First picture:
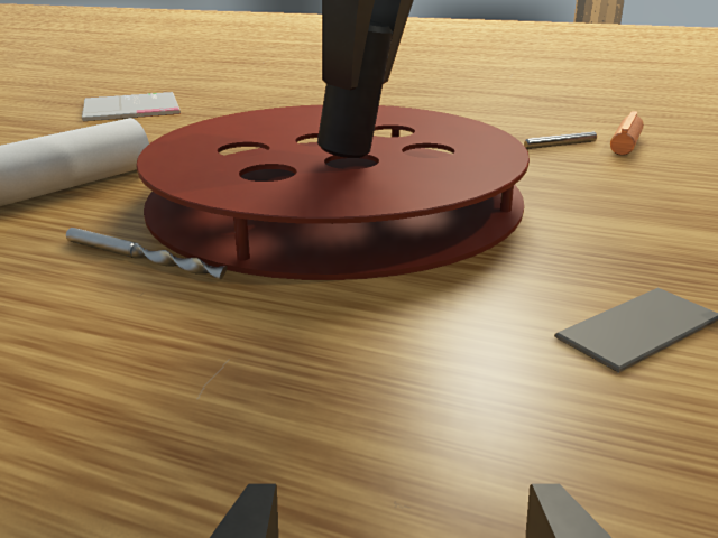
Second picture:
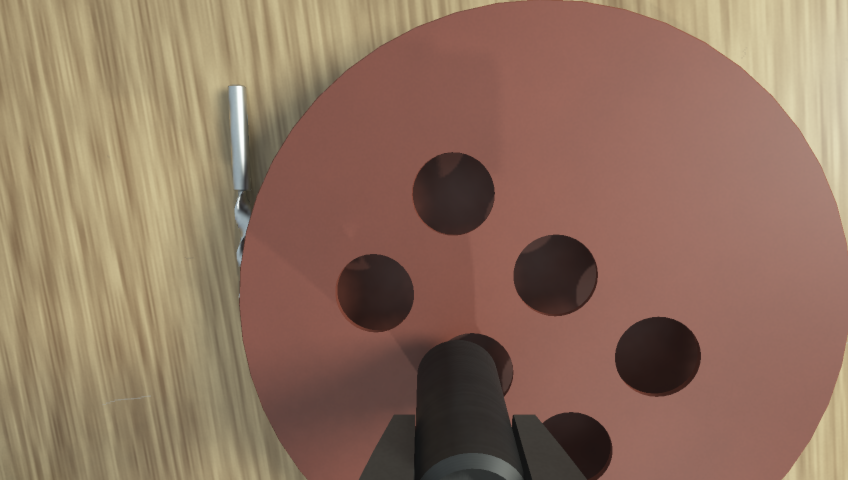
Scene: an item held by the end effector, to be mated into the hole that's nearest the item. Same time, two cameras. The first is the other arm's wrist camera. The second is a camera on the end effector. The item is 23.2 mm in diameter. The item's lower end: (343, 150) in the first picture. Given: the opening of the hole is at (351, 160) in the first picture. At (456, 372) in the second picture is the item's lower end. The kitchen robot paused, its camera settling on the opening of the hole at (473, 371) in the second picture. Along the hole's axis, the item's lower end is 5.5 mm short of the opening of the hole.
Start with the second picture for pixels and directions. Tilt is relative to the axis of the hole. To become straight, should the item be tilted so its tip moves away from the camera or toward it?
It should be tilted so its tip moves away from the camera.
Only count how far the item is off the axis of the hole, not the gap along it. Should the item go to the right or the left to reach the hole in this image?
The right
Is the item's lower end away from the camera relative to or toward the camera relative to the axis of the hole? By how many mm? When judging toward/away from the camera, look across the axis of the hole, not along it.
toward, 1 mm
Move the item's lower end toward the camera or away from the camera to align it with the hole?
away
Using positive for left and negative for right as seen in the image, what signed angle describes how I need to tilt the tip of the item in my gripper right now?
-5.9°
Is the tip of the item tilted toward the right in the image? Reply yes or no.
no
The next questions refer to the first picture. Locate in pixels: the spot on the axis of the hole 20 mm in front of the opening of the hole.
(351, 115)
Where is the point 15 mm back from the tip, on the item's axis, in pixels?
(348, 116)
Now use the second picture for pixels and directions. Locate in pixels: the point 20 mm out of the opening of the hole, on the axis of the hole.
(472, 399)
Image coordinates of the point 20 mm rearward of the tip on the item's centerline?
(461, 412)
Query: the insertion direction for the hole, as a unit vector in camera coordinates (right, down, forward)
[0.10, -0.13, 0.99]
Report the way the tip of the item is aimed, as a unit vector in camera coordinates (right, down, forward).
[0.00, -0.27, 0.96]
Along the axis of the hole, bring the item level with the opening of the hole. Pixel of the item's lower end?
(457, 366)
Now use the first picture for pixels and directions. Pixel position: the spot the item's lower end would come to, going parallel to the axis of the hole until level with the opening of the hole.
(343, 163)
